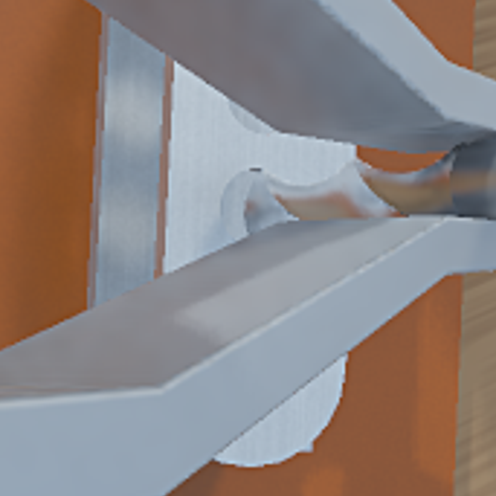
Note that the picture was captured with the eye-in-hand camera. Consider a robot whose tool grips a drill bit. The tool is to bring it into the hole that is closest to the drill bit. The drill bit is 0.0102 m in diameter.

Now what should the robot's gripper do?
It's lined up and straight, so guide it straight in.
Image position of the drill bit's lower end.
(259, 204)
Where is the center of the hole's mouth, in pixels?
(257, 209)
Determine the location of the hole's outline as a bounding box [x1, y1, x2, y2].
[220, 168, 293, 249]
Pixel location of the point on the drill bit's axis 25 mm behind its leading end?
(343, 196)
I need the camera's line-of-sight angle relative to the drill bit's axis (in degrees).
27
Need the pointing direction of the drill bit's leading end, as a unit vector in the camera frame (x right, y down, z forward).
[-0.59, -0.01, 0.81]
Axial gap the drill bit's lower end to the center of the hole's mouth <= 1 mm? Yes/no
Yes
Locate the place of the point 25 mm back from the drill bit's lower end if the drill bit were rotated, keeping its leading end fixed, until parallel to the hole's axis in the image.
(343, 194)
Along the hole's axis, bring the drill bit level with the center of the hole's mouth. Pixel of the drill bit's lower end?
(258, 204)
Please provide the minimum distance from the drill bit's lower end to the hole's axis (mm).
0.7
